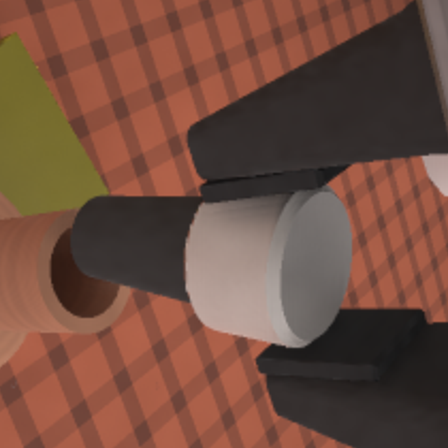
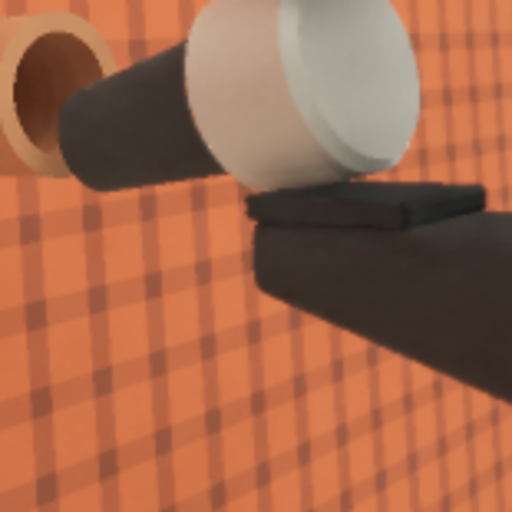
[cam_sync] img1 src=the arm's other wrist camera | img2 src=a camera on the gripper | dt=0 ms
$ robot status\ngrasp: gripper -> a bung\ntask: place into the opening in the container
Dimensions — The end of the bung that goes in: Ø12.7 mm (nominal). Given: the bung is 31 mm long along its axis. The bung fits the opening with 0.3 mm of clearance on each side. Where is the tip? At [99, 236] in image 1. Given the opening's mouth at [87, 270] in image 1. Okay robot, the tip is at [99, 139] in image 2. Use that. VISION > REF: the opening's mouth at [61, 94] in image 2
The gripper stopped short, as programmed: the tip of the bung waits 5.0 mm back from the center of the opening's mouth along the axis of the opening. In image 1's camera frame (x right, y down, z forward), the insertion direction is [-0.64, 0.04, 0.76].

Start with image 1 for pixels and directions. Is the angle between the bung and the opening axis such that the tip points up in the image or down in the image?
Up
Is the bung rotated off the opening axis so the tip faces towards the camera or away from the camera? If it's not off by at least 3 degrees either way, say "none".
Towards
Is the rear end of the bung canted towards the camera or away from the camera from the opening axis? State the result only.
Away
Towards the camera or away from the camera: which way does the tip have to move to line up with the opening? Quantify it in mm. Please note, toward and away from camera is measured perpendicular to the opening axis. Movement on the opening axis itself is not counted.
Away, 1.8 mm
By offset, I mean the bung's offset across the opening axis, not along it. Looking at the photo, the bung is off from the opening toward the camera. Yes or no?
Yes
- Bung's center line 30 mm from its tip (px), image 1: [308, 265]
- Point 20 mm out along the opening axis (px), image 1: [197, 264]
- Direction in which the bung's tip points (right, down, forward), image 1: [-0.71, -0.13, 0.69]
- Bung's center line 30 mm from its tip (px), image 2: [349, 64]
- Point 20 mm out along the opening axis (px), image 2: [211, 85]
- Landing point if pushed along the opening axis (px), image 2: [65, 139]
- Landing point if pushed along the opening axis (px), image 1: [74, 239]
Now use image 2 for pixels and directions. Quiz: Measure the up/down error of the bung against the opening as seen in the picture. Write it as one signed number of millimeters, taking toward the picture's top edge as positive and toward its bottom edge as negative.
-4.8 mm
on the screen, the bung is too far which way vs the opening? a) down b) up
a
